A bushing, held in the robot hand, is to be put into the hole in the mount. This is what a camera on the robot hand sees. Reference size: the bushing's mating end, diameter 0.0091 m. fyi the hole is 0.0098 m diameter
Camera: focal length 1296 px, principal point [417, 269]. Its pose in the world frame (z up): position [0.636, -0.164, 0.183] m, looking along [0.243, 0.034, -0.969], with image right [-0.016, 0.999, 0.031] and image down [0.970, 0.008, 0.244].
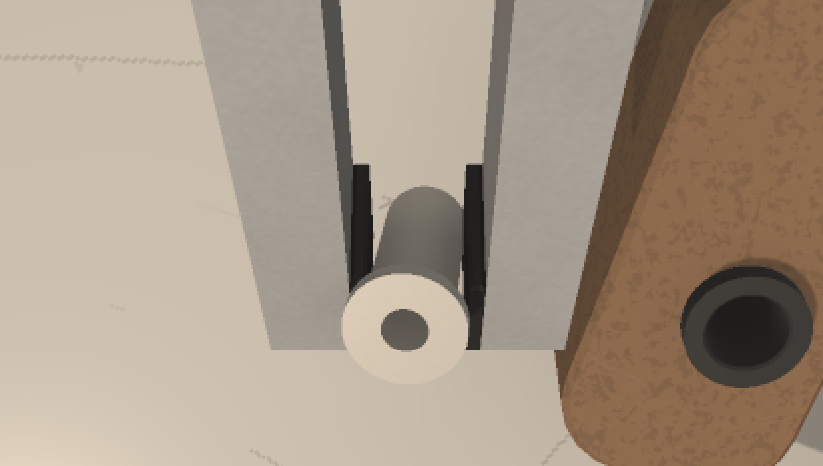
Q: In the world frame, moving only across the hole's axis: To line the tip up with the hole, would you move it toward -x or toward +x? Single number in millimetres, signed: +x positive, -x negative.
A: 14.0
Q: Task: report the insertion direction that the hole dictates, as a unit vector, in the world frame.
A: [-0.21, 0.06, -0.98]
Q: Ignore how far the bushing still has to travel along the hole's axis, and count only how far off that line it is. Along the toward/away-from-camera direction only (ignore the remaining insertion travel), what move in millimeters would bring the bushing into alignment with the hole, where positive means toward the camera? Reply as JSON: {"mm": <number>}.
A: {"mm": -23.1}
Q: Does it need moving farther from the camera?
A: Yes.
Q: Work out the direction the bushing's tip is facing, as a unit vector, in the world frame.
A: [-0.23, 0.12, -0.97]
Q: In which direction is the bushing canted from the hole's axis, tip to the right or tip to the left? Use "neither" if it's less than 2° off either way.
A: Right
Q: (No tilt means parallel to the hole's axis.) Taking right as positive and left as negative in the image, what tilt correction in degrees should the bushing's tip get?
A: -4°
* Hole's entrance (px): [748, 333]
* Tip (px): [425, 223]
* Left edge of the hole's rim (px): [706, 341]
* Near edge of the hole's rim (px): [743, 297]
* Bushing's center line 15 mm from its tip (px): [413, 286]
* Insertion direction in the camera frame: [0.03, -0.44, 0.90]
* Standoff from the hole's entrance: 2.3 mm
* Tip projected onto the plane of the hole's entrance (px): [426, 215]
